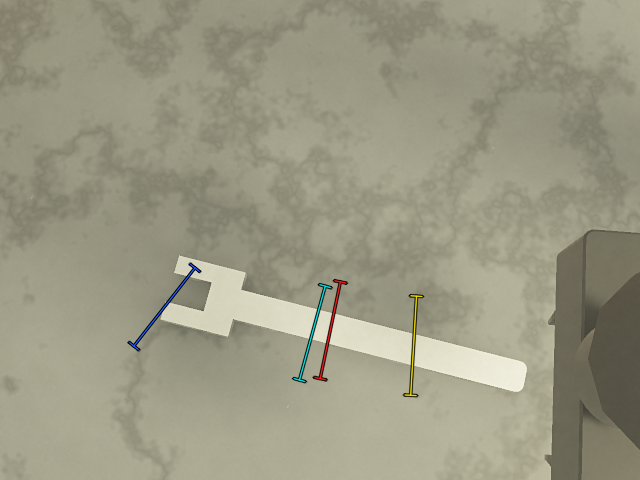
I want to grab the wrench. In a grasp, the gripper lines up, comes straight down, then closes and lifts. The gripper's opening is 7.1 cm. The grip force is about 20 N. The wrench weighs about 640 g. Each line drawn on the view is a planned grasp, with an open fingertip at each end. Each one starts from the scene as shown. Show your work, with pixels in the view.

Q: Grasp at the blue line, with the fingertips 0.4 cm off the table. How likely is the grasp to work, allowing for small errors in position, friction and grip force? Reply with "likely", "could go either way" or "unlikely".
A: Open fingertips: (133, 346) and (194, 267)
Way in: a finger hits the wrench at (196, 267).
Answer: unlikely

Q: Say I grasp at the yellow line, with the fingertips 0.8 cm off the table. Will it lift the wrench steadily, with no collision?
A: Open fingertips: (410, 395) and (416, 296)
Way in: clear.
The fingers overlap it by 0.5 cm from their tips.
Width at the pads: 2.2 cm
Once gripped, the pads press on it about 10° from head-on.
Weight: about 640 g
Center of mass: (329, 329), 6.2 cm horizontally from the middle of where it's gripped
That's more twist than the pads can resist.
Answer: No
